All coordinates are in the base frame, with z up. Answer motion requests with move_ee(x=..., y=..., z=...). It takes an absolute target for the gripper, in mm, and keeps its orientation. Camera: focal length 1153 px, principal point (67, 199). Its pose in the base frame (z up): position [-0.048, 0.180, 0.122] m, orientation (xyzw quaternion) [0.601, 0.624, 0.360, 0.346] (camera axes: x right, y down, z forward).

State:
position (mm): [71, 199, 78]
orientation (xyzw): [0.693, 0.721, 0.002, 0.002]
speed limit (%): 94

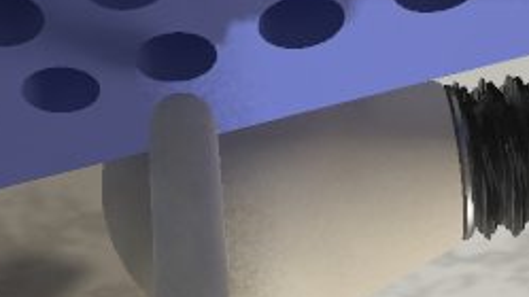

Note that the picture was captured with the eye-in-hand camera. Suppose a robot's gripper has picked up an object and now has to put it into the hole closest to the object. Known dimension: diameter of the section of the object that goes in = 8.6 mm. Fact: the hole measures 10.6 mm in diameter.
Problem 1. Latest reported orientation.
[0.693, 0.721, 0.002, 0.002]
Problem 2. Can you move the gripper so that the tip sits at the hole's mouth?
move_ee(x=70, y=198, z=72)
